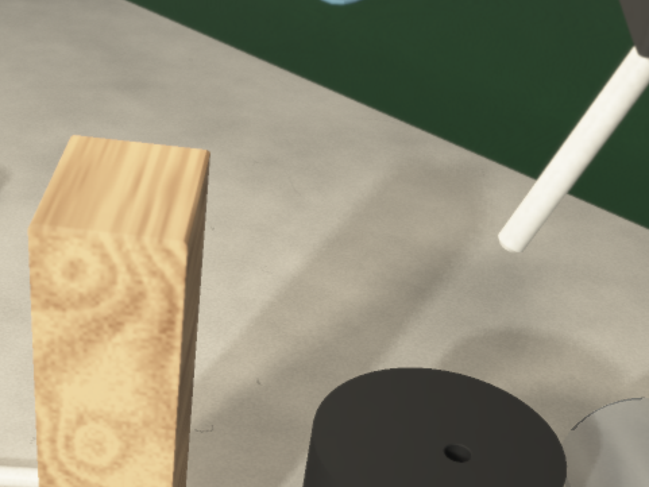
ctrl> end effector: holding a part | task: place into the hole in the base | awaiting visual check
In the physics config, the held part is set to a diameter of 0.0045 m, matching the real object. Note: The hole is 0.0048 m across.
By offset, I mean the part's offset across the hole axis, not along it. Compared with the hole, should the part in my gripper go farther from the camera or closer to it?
It should go farther from the camera.
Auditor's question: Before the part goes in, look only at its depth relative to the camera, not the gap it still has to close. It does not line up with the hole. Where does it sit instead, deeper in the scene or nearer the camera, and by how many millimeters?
Nearer the camera, 1.3 mm
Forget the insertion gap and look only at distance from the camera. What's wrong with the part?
Too close to the camera.
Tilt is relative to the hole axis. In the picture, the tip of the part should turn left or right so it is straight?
right
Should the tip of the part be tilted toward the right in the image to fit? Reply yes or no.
yes
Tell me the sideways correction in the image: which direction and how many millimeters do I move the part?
Right, 1.1 mm
